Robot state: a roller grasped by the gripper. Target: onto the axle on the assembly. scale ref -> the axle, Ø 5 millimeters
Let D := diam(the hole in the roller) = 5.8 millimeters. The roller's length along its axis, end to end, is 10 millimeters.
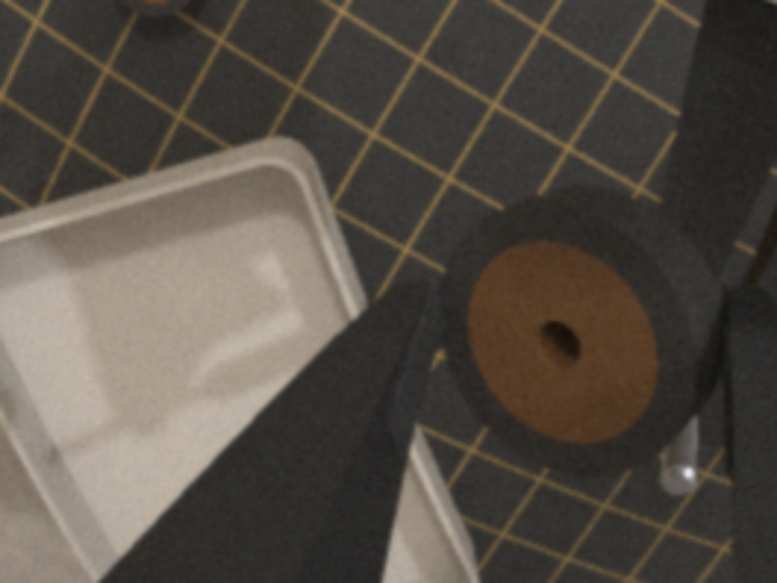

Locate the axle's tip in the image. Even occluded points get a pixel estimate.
(678, 483)
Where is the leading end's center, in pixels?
(599, 318)
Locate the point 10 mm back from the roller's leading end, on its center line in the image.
(558, 345)
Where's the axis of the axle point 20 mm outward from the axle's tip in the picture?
(674, 561)
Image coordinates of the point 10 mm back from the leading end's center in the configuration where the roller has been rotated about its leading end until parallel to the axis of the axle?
(590, 348)
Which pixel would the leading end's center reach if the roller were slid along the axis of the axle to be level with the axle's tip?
(607, 290)
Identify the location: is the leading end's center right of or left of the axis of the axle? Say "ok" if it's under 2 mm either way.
left
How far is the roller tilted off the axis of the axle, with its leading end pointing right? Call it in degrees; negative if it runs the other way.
21
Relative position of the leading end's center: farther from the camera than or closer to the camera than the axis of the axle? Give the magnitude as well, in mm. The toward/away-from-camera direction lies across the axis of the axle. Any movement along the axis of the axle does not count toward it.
closer, 27.4 mm
